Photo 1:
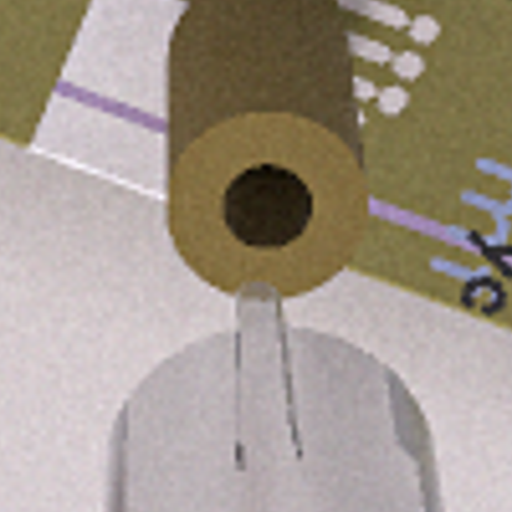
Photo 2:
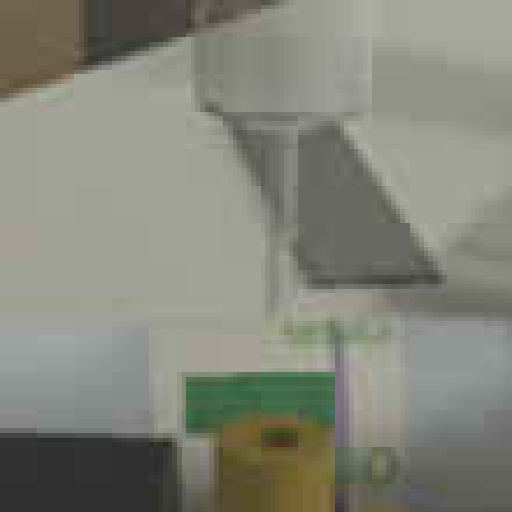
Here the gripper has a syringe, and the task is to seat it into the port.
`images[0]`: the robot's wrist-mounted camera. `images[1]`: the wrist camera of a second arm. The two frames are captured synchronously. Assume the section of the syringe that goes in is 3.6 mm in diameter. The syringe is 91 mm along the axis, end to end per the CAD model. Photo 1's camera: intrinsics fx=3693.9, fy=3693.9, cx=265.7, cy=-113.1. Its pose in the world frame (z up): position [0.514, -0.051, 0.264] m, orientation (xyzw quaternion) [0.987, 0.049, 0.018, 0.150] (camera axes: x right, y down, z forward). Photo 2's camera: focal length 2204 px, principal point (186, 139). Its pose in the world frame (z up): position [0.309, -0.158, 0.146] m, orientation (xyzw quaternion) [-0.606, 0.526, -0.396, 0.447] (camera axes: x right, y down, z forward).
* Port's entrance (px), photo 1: (267, 206)
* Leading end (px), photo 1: (257, 303)
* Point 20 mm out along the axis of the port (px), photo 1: (274, 337)
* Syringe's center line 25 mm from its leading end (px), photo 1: (271, 495)
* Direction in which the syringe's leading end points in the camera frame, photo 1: [-0.03, -0.30, 0.95]
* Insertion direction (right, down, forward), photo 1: [-0.02, -0.30, 0.95]
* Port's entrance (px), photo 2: (274, 437)
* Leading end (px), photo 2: (277, 312)
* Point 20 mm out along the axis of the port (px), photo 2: (277, 263)
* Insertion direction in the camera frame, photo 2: [-0.01, 0.96, 0.29]
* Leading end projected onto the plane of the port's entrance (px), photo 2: (274, 441)
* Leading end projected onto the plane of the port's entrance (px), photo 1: (253, 208)
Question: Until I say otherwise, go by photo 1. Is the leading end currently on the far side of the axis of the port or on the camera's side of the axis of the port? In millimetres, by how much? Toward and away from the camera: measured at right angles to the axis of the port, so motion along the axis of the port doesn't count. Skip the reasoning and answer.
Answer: 0.0 mm
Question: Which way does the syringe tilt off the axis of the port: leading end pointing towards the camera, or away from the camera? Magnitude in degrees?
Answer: 0°
